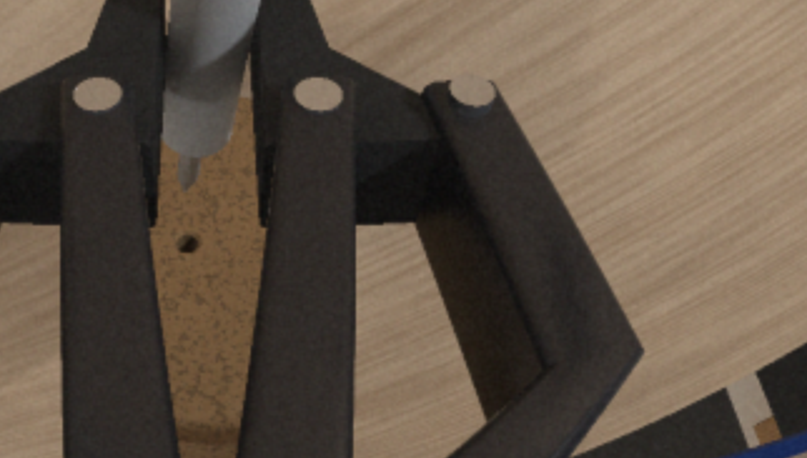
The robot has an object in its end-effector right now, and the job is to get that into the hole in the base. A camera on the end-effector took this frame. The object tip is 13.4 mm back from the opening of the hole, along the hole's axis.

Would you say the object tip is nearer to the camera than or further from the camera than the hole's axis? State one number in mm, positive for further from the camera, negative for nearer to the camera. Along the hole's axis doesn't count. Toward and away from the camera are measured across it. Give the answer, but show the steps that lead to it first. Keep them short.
Tip at (185, 191), hole at (186, 241)
Gap along the axis ≈ 13.4 mm
Pushed straight in, it lands at (186, 241)
Its miss has a component of 0.2 px further from the camera
Scale that way ≈ 4.94 px/mm
Offset = 0.2 / 4.94 = 0.0 mm
Final answer: 0.0

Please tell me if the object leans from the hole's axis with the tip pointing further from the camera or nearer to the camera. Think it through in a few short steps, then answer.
Tip at (185, 191)
30 mm back along its center line: (204, 66)
If it were straight, that would be at (180, 41)
The difference has a component of 22.7 px nearer to the camera
At about 5.37 px/mm, that's 22.7 / 5.37 = 4.2 mm
Its back end leans asin(4.2 / 30) = 8° that way, so its tip points further from the camera
Final answer: further

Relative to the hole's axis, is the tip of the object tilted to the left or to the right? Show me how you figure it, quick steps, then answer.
Tip at (185, 191)
30 mm back along its center line: (204, 66)
If it were straight, that would be at (180, 41)
The difference has a component of 23.0 px to the right
At about 8.09 px/mm, that's 23.0 / 8.09 = 2.8 mm
Its back end leans asin(2.8 / 30) = 5° that way, so its tip points to the left
Final answer: left
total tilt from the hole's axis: 10°
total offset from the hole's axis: 0.0 mm
